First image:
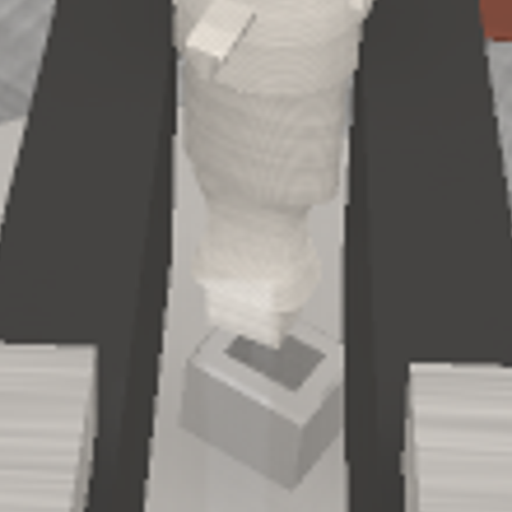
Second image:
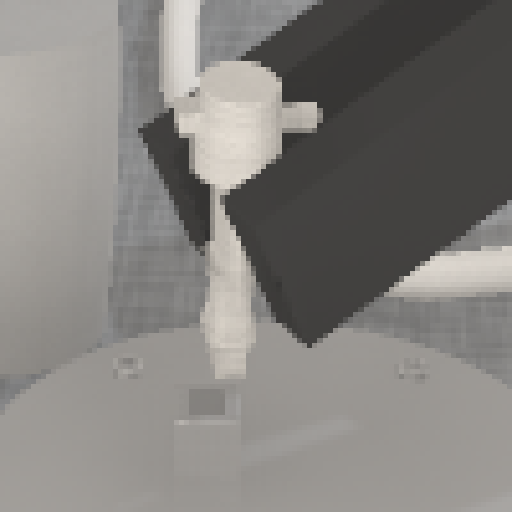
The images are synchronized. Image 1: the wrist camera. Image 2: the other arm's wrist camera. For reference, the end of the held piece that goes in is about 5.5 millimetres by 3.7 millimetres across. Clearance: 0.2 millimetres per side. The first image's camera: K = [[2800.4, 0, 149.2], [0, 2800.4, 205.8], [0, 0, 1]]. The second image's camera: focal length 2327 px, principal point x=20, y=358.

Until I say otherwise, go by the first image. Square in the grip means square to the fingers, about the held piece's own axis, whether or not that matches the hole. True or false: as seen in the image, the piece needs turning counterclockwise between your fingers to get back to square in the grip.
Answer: True
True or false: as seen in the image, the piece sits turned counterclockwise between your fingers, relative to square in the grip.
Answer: False
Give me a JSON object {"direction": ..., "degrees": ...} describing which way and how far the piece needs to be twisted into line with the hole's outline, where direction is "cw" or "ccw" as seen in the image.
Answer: {"direction": "cw", "degrees": 8.2}
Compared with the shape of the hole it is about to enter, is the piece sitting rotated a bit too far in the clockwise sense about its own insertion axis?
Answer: No
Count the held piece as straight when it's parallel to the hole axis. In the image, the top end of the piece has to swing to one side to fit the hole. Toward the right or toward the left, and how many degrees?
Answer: Toward the right, 3.3°
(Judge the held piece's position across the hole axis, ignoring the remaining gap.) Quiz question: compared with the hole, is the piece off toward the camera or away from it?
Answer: Toward it
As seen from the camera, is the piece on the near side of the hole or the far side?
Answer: near
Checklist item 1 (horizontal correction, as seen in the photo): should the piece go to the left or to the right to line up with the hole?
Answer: Right
